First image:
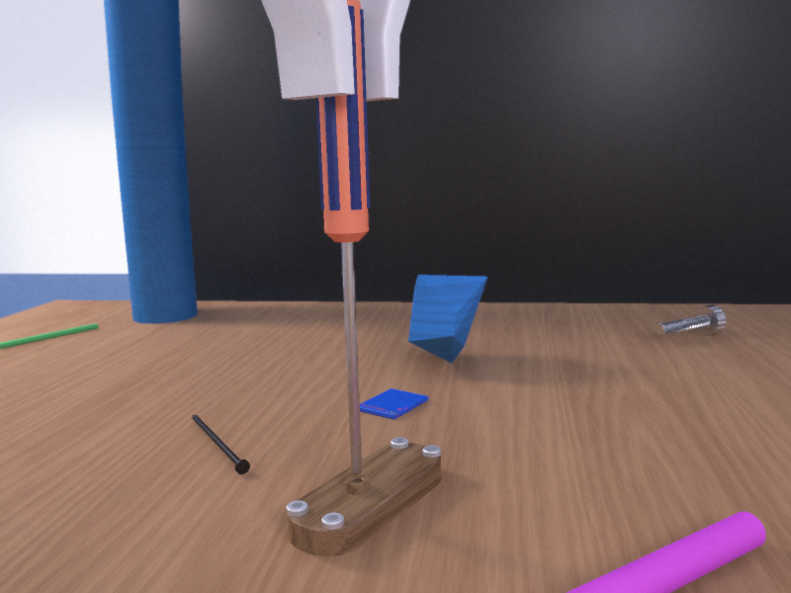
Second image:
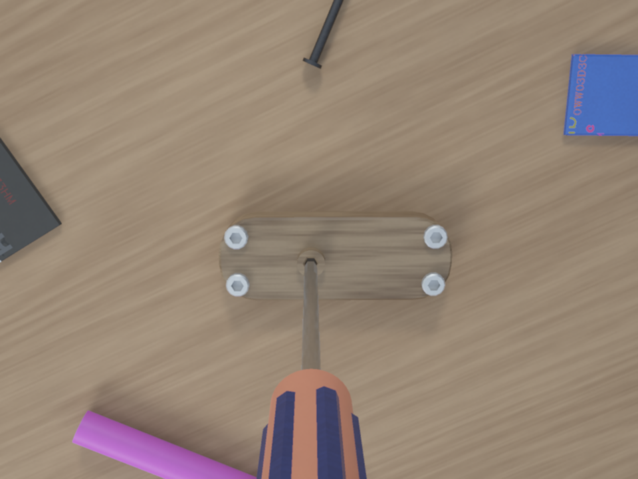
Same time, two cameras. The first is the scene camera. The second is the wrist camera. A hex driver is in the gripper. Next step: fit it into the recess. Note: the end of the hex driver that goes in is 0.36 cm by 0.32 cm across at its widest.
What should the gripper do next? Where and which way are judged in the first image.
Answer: It's lined up and straight, so slide it straight in.
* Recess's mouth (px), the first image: (357, 479)
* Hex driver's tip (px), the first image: (356, 472)
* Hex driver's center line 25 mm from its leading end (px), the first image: (353, 401)
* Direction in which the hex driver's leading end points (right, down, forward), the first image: [0.03, 0.98, 0.20]
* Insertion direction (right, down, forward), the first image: [0.03, 0.98, 0.20]
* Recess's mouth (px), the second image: (311, 264)
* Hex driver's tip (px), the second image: (310, 266)
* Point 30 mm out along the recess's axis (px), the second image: (311, 298)
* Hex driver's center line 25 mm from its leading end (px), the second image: (310, 295)
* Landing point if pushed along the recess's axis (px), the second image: (310, 263)
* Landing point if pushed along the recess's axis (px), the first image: (357, 479)
